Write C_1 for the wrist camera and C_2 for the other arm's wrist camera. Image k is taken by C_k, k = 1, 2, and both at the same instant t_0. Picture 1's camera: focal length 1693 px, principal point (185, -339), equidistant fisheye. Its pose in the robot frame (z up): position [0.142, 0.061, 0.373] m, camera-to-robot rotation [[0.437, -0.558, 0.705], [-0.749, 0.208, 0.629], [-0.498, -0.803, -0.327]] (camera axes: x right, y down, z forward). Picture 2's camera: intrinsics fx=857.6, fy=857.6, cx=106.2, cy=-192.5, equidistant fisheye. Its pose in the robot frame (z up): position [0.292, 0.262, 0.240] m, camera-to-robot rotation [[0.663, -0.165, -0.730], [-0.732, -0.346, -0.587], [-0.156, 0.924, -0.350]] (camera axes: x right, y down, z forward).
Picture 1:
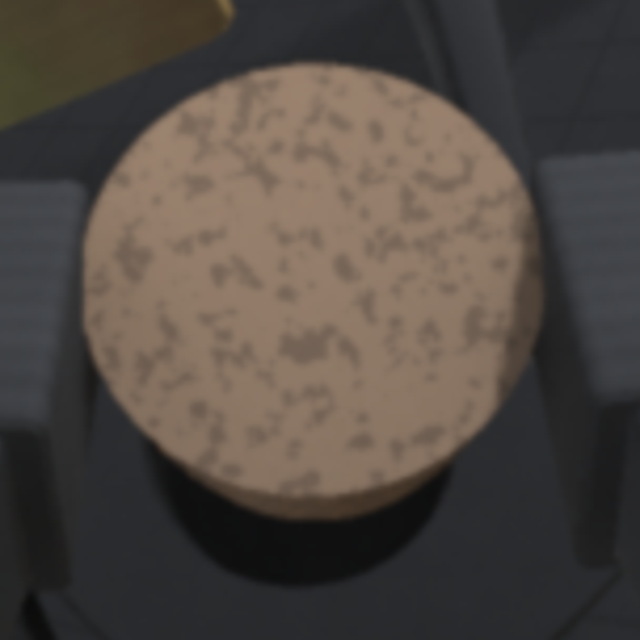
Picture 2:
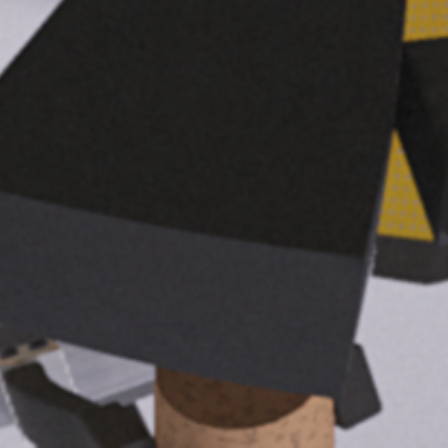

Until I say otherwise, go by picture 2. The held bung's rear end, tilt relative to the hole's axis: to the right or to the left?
Right
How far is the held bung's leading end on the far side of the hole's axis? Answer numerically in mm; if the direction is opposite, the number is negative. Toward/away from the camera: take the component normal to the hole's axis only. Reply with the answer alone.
-1.5
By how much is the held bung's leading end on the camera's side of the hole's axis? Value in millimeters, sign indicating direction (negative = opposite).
1.5
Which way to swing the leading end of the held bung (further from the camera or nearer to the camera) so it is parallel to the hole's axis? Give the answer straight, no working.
Nearer
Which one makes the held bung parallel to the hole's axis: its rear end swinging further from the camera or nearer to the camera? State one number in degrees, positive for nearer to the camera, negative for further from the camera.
-4.4
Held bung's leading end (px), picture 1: (315, 359)
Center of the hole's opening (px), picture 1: (299, 434)
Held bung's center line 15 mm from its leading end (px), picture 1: (313, 308)
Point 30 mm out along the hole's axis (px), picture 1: (289, 391)
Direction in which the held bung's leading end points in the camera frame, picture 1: [0.08, 0.62, 0.78]
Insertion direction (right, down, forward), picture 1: [0.09, 0.55, 0.83]
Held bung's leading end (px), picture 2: (239, 364)
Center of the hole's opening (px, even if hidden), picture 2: (218, 242)
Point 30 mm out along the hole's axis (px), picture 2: (219, 359)
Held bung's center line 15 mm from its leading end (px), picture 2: (243, 414)
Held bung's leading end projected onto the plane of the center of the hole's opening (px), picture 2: (241, 249)
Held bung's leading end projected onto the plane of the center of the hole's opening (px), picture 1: (321, 406)
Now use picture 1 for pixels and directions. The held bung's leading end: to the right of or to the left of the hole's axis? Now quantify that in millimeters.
2.2 mm right
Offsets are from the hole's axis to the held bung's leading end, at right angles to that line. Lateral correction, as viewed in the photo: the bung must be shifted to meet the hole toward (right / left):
Left
